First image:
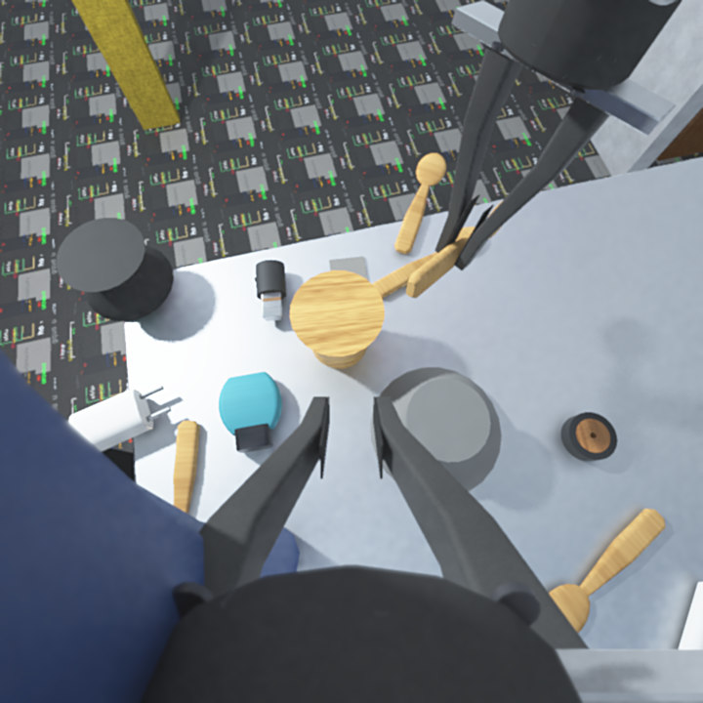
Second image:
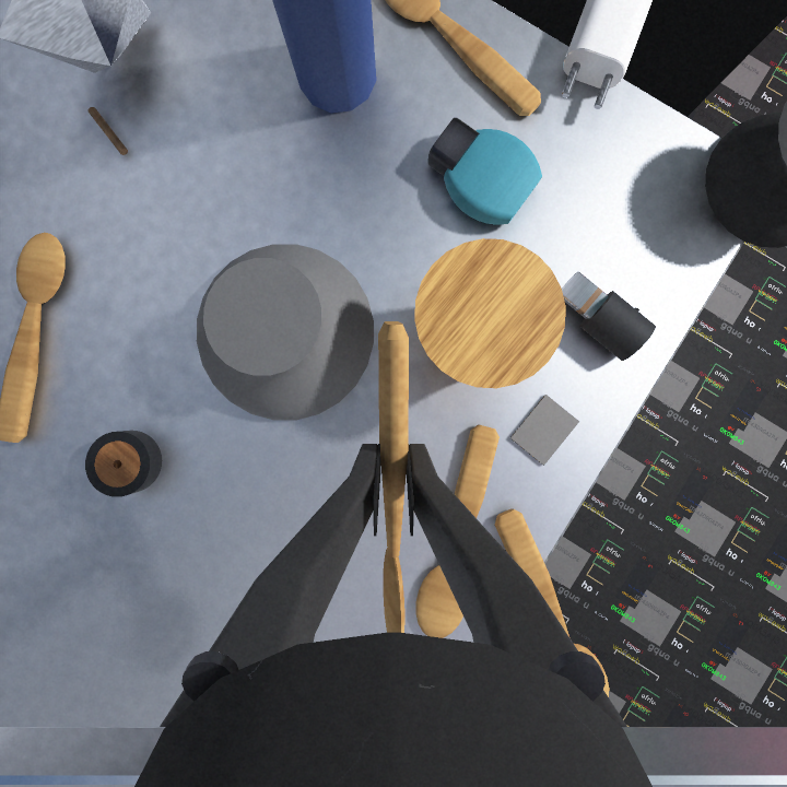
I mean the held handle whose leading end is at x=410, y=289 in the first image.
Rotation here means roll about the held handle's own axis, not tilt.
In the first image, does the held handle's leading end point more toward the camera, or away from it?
Toward

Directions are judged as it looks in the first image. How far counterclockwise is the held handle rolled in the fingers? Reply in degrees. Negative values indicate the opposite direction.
+11.0
